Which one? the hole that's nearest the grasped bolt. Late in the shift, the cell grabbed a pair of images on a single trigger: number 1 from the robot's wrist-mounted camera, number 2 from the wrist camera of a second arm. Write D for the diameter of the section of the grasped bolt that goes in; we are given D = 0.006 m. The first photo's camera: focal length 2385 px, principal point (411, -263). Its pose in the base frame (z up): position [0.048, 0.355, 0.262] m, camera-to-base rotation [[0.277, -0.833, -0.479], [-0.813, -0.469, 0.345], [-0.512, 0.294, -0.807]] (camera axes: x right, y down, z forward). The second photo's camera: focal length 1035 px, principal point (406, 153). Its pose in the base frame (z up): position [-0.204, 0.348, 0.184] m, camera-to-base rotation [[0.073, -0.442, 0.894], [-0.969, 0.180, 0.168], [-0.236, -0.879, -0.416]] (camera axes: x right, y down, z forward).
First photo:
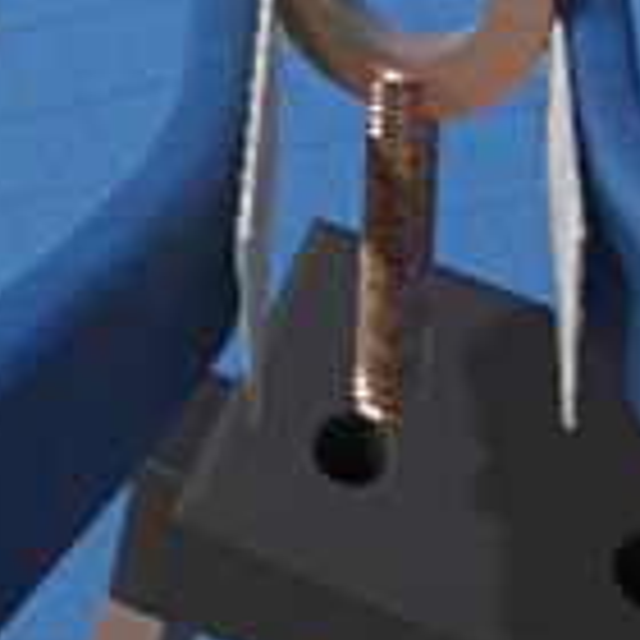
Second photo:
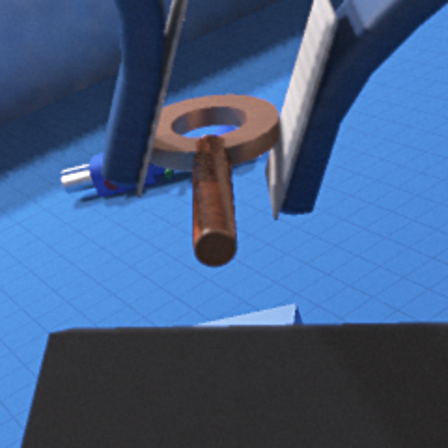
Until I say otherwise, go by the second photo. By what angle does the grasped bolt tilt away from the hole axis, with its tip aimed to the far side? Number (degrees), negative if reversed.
-24

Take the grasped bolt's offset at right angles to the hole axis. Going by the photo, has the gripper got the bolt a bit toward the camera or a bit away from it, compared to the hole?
A bit toward the camera, 3.0 mm.

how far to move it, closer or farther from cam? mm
farther, 3.0 mm

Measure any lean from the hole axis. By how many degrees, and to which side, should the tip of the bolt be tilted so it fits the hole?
4° to the left

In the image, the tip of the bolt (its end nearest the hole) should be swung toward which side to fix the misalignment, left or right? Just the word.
left
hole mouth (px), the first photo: (353, 448)
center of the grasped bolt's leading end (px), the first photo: (390, 398)
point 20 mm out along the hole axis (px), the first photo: (365, 337)
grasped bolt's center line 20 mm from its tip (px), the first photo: (400, 190)
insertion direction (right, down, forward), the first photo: [-0.07, 0.67, 0.74]
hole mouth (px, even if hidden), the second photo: (176, 368)
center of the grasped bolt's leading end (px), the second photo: (215, 249)
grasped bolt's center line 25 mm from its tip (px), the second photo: (212, 168)
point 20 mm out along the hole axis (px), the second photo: (195, 239)
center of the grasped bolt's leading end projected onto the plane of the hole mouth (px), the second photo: (200, 357)
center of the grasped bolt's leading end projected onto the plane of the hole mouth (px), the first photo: (378, 486)
